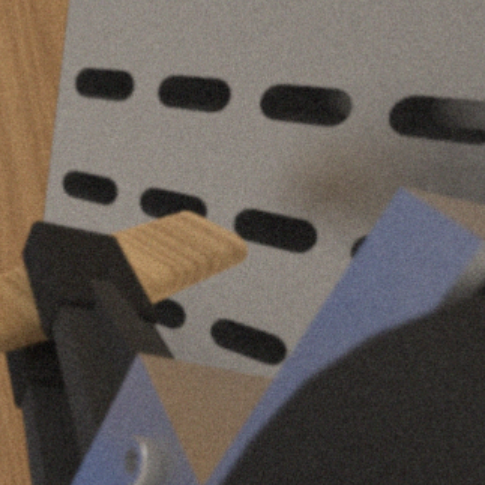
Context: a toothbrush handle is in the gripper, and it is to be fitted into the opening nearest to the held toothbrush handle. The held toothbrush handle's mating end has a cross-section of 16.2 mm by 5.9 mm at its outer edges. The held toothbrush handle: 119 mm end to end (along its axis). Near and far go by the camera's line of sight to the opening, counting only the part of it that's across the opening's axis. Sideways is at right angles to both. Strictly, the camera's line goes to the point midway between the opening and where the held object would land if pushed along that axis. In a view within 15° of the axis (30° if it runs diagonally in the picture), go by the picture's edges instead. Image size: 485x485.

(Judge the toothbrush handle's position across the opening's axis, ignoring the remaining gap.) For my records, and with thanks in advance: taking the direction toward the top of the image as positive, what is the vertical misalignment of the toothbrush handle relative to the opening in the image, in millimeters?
+4 mm

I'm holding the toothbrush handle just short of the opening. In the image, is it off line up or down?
up

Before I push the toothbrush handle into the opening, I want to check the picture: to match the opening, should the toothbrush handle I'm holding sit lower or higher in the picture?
lower

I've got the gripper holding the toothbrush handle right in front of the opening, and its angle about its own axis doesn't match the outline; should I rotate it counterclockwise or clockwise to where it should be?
Rotate it 15° counterclockwise.
